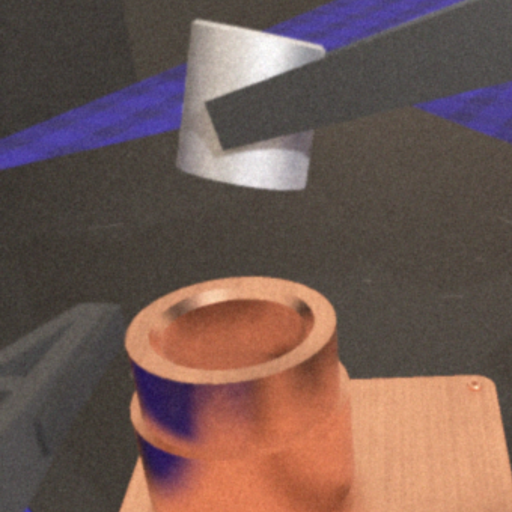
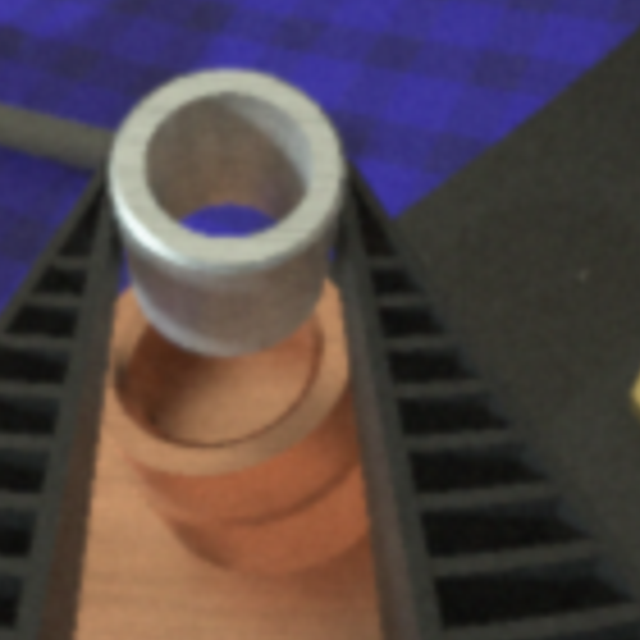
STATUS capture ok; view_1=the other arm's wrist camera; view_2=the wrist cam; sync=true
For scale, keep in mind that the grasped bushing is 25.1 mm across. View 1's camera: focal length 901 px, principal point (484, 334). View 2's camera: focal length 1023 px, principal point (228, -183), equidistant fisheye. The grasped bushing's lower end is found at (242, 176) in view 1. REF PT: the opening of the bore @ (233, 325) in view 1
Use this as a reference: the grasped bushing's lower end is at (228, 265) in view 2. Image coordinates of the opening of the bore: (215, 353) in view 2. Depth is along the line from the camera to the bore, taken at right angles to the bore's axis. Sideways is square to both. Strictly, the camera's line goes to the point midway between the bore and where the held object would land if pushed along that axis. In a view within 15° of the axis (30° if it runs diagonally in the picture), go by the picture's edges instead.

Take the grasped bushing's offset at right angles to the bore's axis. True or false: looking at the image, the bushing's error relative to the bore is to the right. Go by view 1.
True
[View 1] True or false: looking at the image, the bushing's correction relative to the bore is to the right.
False
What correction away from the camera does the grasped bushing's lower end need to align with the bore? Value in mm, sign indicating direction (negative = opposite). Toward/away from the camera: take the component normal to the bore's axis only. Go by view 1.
-9.0
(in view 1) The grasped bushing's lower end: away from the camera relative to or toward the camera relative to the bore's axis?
away
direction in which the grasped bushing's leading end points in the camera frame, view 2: [0.00, 0.75, 0.66]
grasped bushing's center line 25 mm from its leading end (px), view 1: (258, 48)
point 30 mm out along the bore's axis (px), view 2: (157, 240)
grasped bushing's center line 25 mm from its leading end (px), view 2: (228, 175)
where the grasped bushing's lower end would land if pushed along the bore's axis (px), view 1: (257, 301)
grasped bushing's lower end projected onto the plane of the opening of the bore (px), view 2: (277, 373)
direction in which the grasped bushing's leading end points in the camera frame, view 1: [-0.20, 0.95, 0.25]
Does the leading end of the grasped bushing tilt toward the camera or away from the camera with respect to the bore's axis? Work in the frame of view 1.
toward
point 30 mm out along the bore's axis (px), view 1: (213, 191)
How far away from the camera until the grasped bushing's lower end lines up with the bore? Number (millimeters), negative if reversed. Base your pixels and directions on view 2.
8.1
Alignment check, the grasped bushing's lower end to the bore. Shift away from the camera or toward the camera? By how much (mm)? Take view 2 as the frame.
away, 8.1 mm
